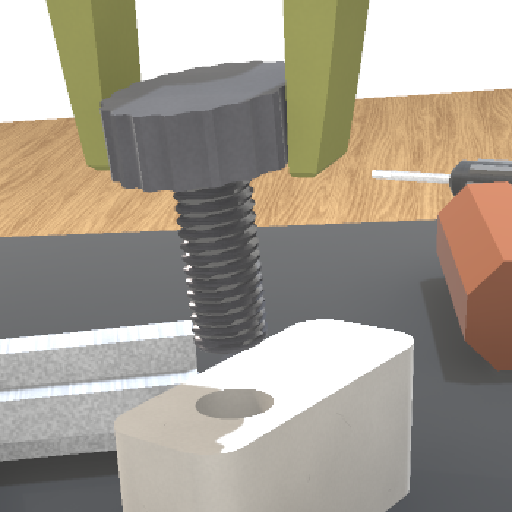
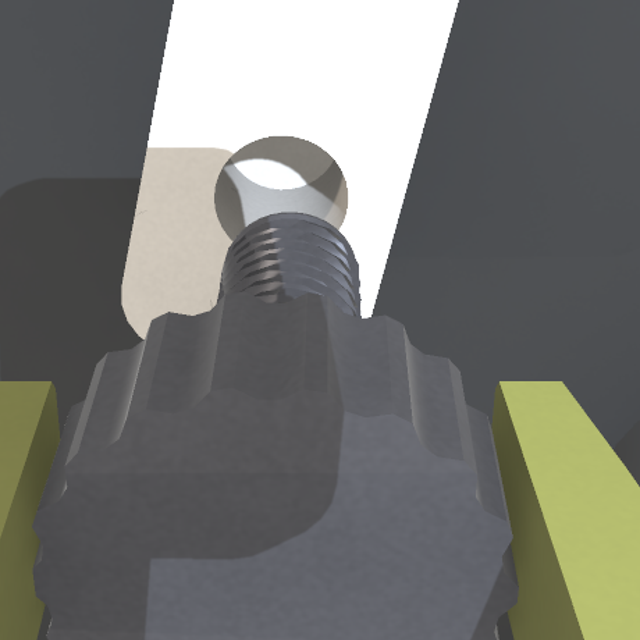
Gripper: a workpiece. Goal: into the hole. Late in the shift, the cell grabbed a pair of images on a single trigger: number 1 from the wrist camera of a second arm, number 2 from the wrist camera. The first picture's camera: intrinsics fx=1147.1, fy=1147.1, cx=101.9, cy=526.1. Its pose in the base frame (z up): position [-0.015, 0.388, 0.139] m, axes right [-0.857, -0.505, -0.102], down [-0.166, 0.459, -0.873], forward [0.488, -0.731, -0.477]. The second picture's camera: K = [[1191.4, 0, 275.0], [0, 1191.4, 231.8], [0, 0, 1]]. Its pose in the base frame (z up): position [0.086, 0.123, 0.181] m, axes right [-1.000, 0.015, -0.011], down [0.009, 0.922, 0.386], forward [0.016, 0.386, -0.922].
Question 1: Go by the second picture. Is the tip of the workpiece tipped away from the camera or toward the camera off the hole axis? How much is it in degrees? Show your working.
If it were straight, the workpiece would be seen about 25° from end-on
It's seen about 29° from end-on
Its back end leans 29 - 25 = 4° away from the camera, so its tip points toward the camera
=> toward, 4°
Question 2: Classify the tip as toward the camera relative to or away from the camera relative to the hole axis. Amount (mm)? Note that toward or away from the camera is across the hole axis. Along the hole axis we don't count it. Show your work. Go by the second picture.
The second picture: tip at (291, 269), hole at (281, 199)
The first picture: tip at (231, 339), hole at (234, 403)
Let g be the gap along the axis, d the offset away from the second picture's camera, and s the offset to the right in the second picture
s ≈ 1.3 mm
In the second picture it looks 8.1 mm out along the axis: 0.36 g + 0.93 d - 0.01 s = 8.1
In the first picture it looks 13.4 mm out along the axis: 0.92 g - 0.35 d - 0.18 s = 13.4
Solving: g = 15.8 mm, d = 2.6 mm
=> away, 2.6 mm
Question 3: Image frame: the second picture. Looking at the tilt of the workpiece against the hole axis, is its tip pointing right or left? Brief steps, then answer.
Tip at (291, 269)
50 mm back along its center line: (271, 580)
If it were straight, that would be at (291, 537)
The difference has a component of 19.6 px left
At about 12.78 px/mm, that's 19.6 / 12.78 = 1.5 mm
Its back end leans asin(1.5 / 50) = 2° that way, so its tip points right
=> right
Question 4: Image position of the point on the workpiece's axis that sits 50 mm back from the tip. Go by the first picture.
(200, 92)
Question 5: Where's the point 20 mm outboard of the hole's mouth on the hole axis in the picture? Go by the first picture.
(230, 315)
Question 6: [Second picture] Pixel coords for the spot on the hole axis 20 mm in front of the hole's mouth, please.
(280, 263)
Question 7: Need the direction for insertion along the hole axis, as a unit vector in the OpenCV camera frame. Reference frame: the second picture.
[0.01, -0.39, 0.92]
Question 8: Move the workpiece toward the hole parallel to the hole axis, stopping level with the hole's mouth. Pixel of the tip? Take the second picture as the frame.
(291, 218)
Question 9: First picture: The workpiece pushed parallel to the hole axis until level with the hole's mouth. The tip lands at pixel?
(234, 408)
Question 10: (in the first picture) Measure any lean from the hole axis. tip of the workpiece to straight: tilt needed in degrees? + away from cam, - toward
-4°
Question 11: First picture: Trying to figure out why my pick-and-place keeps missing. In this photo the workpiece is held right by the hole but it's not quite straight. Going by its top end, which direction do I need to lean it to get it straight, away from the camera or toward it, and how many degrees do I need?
Away from the camera, 4°
